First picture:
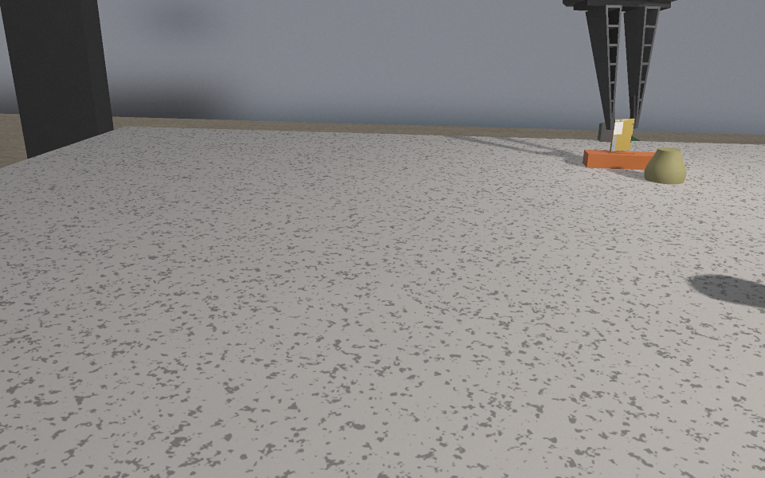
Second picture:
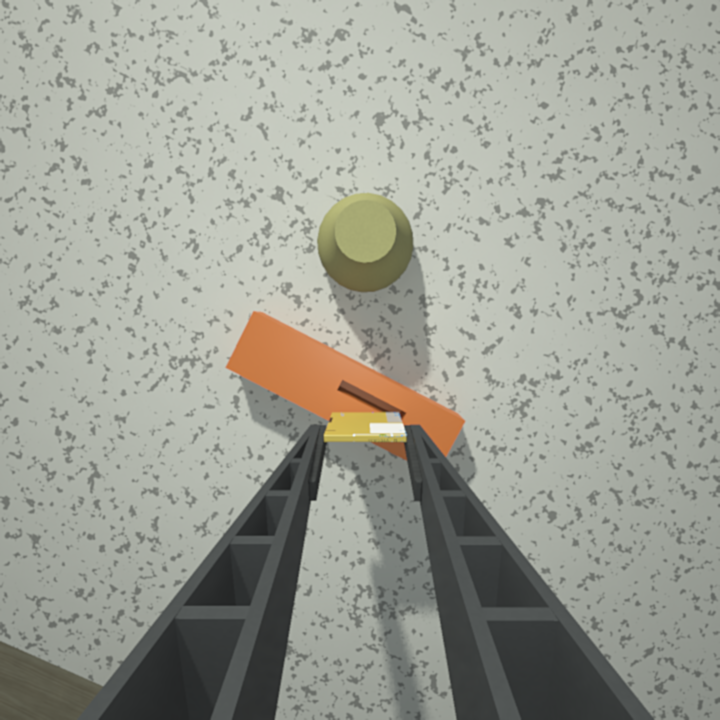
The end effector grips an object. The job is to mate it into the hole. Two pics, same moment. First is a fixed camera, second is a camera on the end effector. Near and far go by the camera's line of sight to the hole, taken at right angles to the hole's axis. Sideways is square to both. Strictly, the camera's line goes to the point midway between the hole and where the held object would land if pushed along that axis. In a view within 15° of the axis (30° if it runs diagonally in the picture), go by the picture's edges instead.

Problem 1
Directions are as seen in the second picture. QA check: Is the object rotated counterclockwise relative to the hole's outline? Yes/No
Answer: Yes
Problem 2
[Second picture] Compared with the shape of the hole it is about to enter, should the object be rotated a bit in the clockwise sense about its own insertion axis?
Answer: Yes
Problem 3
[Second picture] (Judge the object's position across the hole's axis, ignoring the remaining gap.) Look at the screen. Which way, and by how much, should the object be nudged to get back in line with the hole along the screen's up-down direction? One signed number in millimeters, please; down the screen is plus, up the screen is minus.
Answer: -4.8 mm
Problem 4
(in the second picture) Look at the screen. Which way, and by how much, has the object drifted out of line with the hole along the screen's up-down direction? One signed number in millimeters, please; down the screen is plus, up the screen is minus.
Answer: +4.8 mm
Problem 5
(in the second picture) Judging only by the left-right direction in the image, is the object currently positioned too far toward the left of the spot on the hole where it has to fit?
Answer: Yes
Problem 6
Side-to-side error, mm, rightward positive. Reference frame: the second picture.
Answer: -2.3 mm
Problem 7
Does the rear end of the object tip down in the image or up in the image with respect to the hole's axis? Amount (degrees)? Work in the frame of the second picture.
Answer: 1° down
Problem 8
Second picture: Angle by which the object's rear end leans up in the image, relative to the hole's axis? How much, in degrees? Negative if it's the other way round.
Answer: -1
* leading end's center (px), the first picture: (619, 150)
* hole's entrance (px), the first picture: (621, 153)
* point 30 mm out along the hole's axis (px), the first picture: (625, 123)
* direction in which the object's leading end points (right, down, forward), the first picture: [-0.01, 0.95, 0.33]
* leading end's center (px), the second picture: (365, 415)
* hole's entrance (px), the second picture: (371, 401)
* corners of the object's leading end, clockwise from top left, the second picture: (332, 412), (398, 412), (398, 418), (332, 418)
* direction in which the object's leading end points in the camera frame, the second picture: [0.01, -0.09, 1.00]
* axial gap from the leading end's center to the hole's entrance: 1.6 mm
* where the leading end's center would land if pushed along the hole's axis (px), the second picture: (365, 414)
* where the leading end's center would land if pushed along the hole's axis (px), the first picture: (619, 152)
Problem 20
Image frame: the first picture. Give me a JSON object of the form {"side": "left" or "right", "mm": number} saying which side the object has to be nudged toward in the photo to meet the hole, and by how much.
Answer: {"side": "right", "mm": 1.5}
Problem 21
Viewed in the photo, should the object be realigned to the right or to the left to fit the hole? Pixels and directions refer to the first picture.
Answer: Right
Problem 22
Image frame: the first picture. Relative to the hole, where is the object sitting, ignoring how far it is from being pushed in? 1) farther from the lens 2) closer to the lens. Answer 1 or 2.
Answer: 1
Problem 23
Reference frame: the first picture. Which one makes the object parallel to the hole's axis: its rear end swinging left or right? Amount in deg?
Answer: 0°
